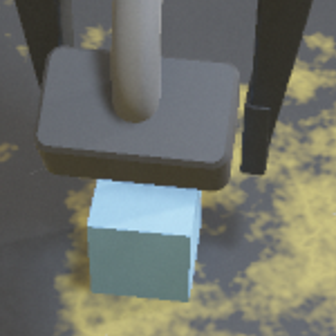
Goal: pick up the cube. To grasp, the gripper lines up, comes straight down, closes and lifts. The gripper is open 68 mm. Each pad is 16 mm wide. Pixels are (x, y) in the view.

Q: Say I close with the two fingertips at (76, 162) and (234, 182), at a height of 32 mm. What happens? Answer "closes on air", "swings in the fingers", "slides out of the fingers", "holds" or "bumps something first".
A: holds
